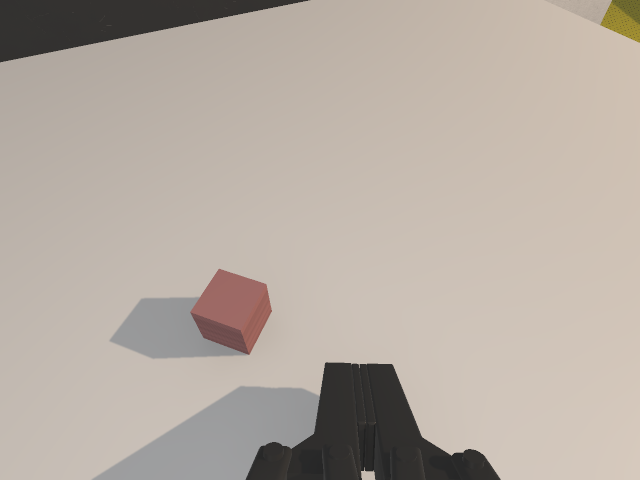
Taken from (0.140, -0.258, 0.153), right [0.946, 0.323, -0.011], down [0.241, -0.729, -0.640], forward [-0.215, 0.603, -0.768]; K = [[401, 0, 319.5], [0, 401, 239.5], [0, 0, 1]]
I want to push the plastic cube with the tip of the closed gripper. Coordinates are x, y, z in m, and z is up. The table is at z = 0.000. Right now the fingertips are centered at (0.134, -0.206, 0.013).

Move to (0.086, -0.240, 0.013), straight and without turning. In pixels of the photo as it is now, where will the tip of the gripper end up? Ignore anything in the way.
(186, 434)

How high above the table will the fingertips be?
0.013 m

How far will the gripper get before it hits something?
All the way

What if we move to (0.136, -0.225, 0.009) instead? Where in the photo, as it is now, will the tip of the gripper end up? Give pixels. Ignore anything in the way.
(348, 443)
